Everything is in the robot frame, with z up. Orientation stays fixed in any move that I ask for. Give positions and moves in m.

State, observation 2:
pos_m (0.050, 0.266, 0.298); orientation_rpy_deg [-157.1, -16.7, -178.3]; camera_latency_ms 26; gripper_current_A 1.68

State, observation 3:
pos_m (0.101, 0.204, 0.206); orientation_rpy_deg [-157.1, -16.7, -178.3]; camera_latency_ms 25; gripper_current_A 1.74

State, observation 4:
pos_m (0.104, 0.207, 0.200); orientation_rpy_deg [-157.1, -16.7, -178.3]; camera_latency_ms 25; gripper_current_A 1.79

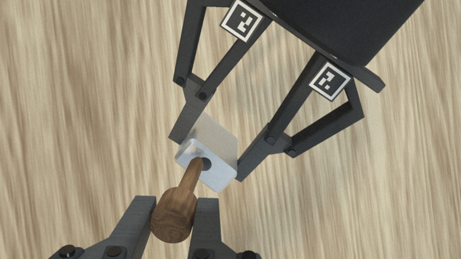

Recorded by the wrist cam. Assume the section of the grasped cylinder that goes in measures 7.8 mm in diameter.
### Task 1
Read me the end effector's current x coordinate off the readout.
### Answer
0.104 m
